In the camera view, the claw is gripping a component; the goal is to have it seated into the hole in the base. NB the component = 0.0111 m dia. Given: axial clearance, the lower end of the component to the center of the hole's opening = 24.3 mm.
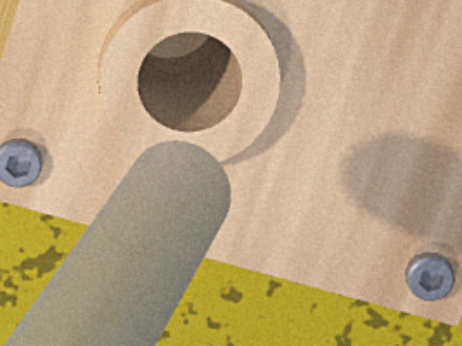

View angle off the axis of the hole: 20°
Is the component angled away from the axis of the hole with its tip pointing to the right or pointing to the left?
Right
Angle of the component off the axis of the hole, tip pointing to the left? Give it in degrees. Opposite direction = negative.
-17
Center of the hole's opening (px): (189, 82)
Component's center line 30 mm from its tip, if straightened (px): (210, 318)
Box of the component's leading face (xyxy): [128, 140, 231, 241]
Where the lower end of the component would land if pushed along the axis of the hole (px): (159, 109)
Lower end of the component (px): (179, 190)
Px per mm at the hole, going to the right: 8.6
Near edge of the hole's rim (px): (176, 33)
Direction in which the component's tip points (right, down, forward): [0.31, -0.16, 0.94]
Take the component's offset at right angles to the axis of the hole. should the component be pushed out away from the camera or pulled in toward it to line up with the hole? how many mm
pulled in toward the camera, 2.4 mm
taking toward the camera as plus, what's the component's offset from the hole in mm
-2.4 mm
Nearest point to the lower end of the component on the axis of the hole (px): (212, 160)
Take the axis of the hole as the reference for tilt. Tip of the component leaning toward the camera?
No
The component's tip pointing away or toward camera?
away
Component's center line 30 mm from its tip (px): (107, 304)
